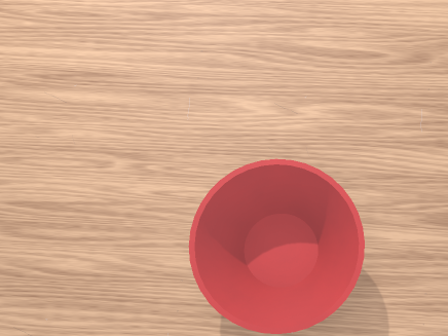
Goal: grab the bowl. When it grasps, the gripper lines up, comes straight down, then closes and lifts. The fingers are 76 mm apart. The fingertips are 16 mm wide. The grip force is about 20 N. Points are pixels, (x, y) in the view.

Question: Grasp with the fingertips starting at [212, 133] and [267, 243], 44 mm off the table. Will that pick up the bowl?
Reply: No.
